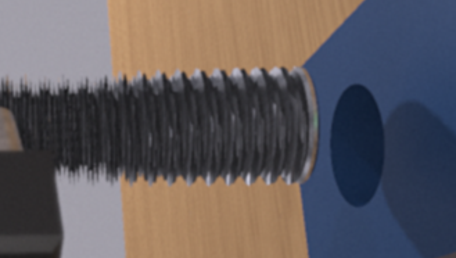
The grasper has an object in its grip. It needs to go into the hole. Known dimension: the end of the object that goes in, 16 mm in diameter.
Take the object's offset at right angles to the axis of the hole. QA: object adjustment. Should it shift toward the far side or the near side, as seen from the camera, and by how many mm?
Far side, 5.6 mm
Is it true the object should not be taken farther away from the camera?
No
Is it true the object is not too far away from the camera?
Yes
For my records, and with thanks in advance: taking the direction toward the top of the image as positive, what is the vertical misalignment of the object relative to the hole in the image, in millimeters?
+2.8 mm
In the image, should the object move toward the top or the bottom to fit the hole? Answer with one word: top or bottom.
bottom
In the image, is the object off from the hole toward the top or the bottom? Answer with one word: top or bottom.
top
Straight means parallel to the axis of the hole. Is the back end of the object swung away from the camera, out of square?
Yes
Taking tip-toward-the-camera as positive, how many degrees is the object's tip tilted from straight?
5 degrees
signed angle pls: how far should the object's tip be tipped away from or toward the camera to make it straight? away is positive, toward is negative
+5°
